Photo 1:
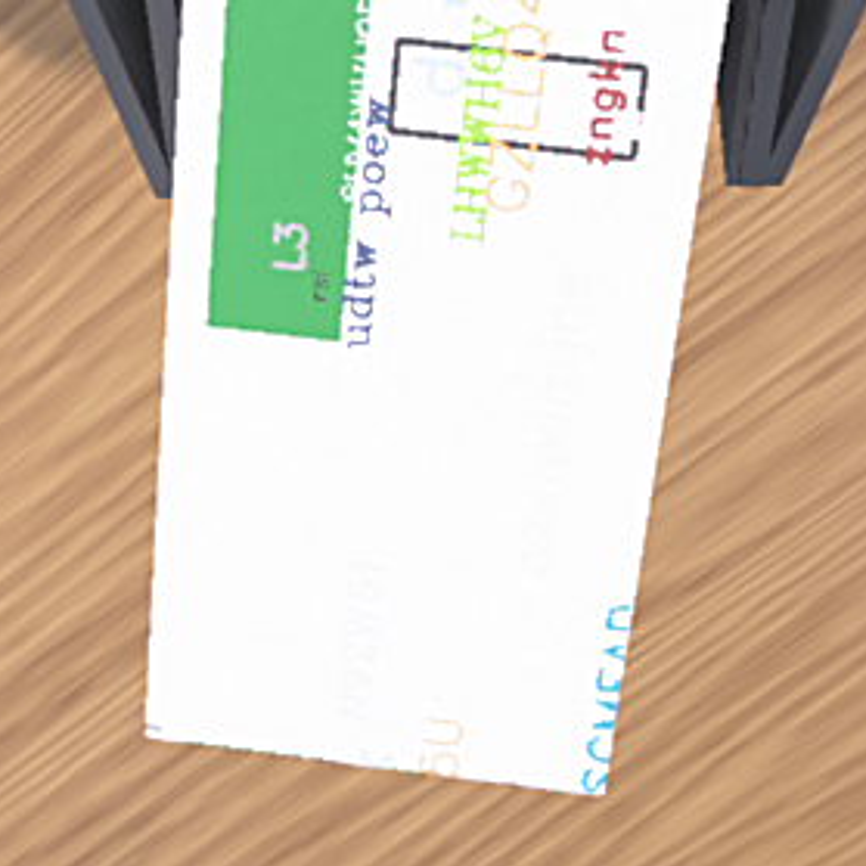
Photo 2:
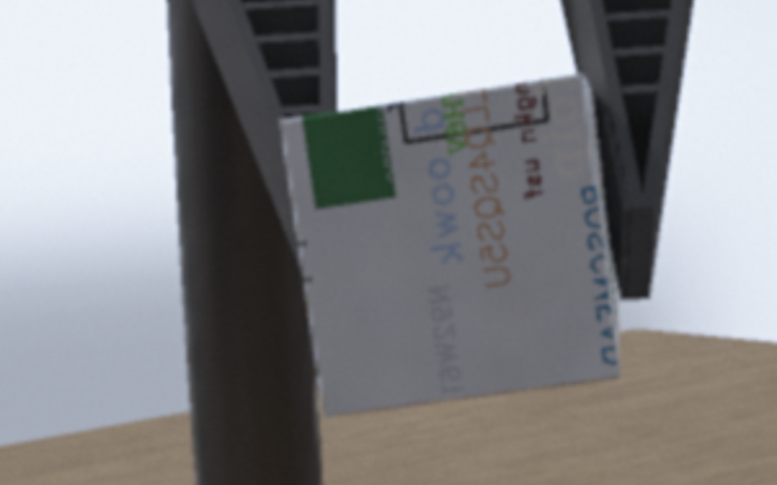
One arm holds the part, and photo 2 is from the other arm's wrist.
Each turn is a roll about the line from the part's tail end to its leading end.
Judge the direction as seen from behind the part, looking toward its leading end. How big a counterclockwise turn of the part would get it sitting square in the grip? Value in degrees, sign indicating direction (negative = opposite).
5
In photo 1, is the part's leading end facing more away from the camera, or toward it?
away
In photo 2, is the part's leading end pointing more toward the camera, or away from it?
toward
